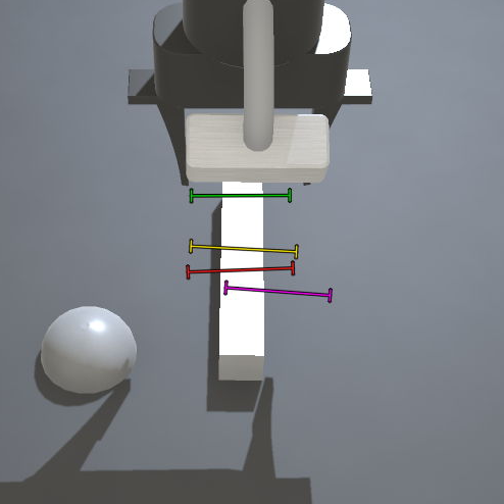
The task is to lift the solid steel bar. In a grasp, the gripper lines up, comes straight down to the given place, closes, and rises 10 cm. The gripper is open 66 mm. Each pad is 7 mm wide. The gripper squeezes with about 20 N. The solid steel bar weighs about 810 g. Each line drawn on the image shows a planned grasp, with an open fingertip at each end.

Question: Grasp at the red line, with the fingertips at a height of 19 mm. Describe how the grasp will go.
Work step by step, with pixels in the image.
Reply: Open fingertips: (188, 272) and (292, 268)
Way in: clear.
The fingers overlap it by 7 mm from their tips.
Width at the pads: 26 mm
Once gripped, the pads press on it about 5° from head-on.
Weight: about 810 g
Center of mass: (241, 270), 5 mm horizontally from the middle of where it's gripped
The pads can hold that.
Answer: It's held firmly, and lifts cleanly.
